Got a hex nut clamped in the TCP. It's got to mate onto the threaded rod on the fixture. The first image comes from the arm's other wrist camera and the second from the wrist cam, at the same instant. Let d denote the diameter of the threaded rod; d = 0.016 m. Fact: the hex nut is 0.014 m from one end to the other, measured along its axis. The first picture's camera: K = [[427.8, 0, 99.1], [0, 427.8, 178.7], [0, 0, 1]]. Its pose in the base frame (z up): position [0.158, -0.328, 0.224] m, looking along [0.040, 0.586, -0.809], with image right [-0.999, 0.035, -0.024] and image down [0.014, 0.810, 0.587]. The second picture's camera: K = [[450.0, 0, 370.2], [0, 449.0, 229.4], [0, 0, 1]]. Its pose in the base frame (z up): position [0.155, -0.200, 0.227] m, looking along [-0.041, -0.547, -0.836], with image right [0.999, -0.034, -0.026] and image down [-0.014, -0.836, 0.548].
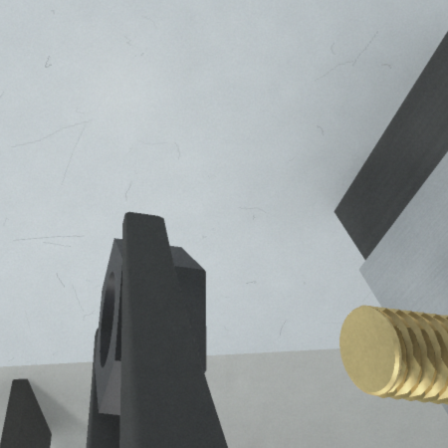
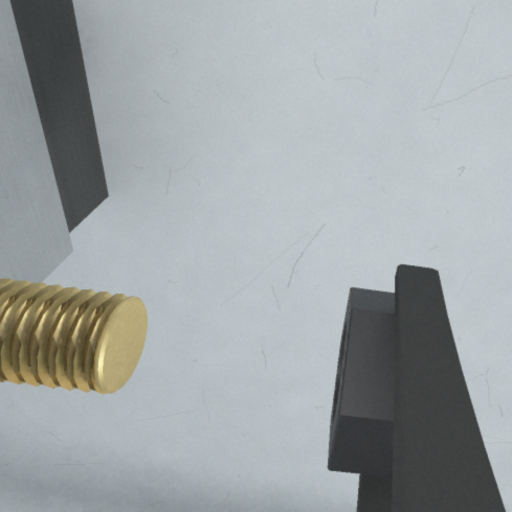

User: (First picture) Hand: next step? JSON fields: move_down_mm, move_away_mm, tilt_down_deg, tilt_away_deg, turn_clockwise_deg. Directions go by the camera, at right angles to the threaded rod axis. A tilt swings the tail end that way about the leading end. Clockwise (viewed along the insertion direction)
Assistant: {"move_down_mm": 0.0, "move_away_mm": 0.0, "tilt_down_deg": 0, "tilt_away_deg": 0, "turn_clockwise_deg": 0}
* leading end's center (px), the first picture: (182,327)
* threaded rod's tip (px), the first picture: (364,348)
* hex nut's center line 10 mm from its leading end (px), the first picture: (127,320)
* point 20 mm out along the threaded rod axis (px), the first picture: (260,336)
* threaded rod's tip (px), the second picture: (127,344)
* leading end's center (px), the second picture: (339,370)
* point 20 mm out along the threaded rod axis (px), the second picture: (251,359)
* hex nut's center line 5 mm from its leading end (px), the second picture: (369,374)
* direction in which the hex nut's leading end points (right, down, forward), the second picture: [-0.99, -0.14, -0.07]
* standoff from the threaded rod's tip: 35 mm
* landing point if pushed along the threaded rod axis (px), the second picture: (127,344)
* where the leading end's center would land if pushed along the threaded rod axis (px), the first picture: (364,348)
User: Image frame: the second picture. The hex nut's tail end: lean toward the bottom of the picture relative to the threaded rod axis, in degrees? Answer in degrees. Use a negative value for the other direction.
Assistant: 0
